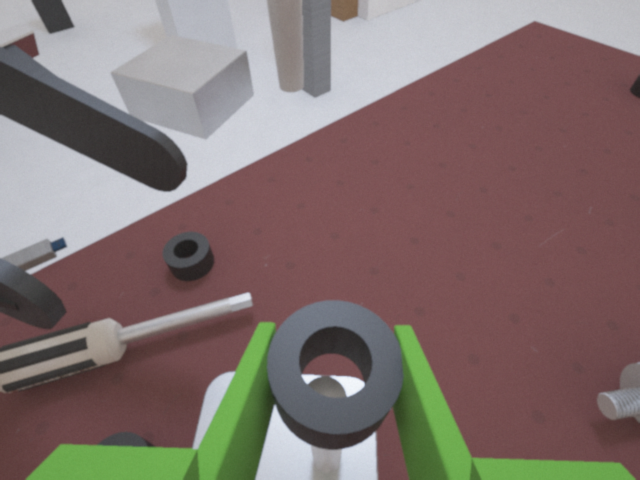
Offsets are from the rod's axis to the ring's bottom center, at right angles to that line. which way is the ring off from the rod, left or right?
right
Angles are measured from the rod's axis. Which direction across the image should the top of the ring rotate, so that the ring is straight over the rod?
Left
